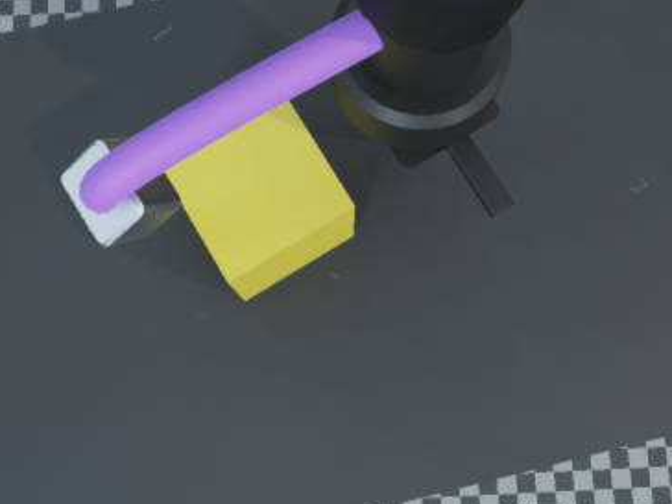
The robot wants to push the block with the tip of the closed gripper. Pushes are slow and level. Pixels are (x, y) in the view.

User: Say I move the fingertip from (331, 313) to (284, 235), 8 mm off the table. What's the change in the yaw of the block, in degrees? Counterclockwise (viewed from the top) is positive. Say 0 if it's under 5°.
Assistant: 0
